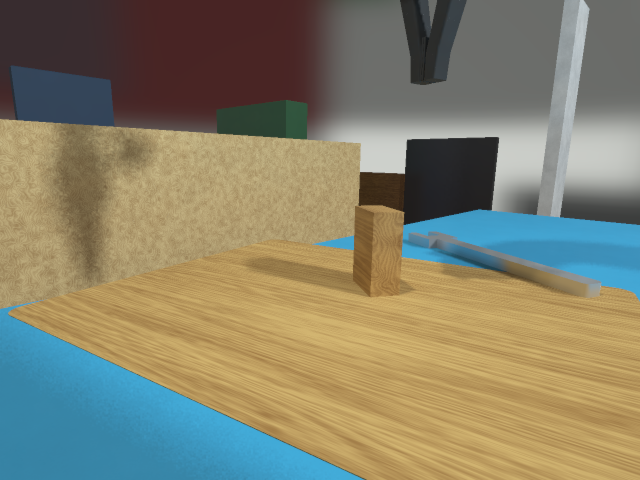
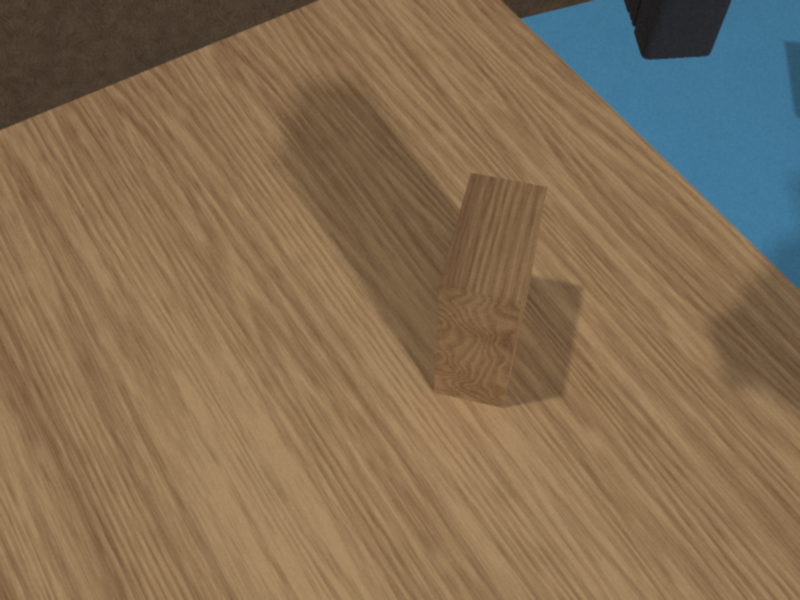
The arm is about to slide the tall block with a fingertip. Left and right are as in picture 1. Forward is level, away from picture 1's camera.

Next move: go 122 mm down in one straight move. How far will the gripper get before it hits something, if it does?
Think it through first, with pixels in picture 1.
Path of the gripper's tip: (428, 81) to (417, 239)
Height above the table: 164 mm to 42 mm
Nothing is in the way.
Answer: All the way
